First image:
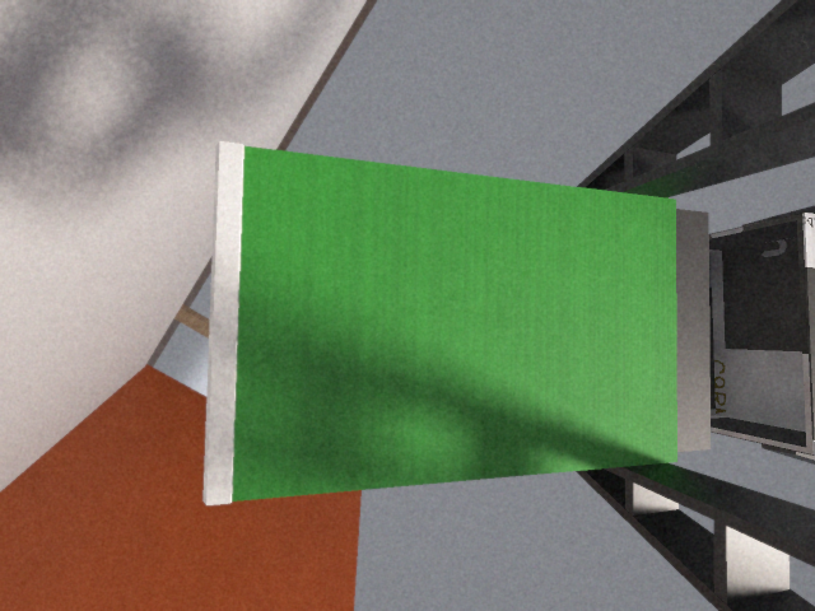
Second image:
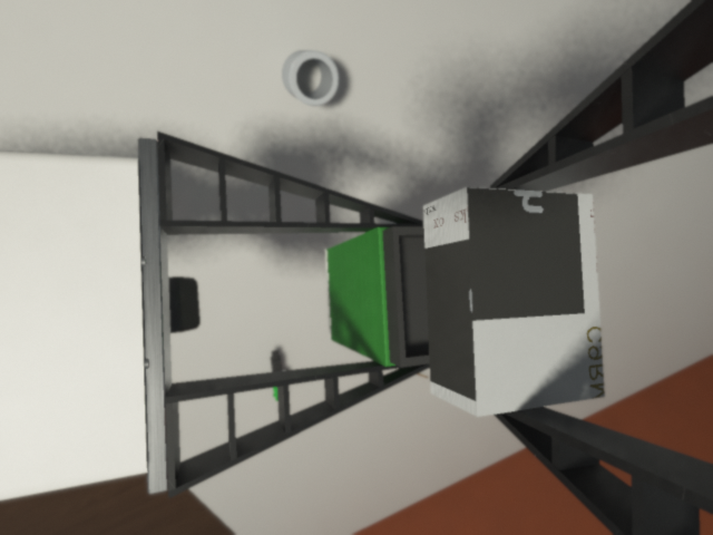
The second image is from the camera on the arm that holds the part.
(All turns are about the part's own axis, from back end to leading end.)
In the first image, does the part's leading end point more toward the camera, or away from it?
toward
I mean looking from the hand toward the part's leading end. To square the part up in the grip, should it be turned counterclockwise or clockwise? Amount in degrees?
3.1° clockwise
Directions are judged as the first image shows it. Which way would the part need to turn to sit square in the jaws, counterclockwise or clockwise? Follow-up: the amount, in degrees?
3.1° counterclockwise
